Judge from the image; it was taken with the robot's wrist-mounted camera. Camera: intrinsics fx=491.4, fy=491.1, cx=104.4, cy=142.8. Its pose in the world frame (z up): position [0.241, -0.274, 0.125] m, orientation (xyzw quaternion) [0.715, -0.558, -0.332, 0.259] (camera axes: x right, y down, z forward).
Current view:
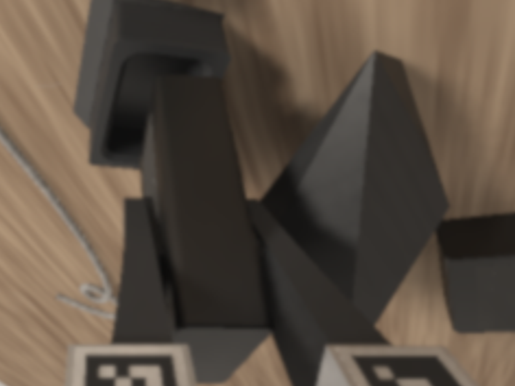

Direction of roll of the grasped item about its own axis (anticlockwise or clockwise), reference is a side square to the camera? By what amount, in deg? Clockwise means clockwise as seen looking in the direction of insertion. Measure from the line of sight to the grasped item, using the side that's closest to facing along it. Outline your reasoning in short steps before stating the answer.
Across its leading end, its midline runs from (147,125) to (205,127)
Square to the camera, that would run from (147,129) to (206,122)
So it's rolled about 13° clockwise
So: 13° clockwise
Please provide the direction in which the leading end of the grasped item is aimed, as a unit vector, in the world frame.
[0.01, 0.19, -0.98]
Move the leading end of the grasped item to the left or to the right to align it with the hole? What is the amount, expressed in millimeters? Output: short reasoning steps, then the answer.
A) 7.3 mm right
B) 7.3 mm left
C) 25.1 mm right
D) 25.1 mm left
Leading end at (176,126), hole at (151,116)
Gap along the axis ≈ 6.6 mm
Pushed straight in, it lands at (174,109)
Its miss has a component of 24.1 px to the right
Scale that way ≈ 3.32 px/mm
Offset = 24.1 / 3.32 = 7.3 mm
So: B
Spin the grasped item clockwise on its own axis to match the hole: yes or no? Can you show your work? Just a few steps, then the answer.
Across its leading end, its midline runs from (147,125) to (205,127)
Matched to the hole, that would run from (148,123) to (205,129)
So it's rolled about 7° anticlockwise
So: Yes
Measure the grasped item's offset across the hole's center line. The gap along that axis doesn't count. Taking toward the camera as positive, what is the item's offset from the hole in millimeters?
1.9 mm
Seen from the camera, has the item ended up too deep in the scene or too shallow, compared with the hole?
Too shallow
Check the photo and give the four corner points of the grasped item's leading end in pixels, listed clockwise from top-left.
(156,74), (221,76), (193,167), (140,166)
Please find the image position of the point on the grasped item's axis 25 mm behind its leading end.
(185,199)
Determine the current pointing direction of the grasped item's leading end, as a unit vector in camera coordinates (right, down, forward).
[0.00, -0.78, 0.63]
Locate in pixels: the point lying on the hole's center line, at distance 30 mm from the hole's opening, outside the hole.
(157,199)
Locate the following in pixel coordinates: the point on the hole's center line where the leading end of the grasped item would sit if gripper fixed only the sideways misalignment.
(152,132)
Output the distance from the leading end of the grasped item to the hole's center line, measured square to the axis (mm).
7.5
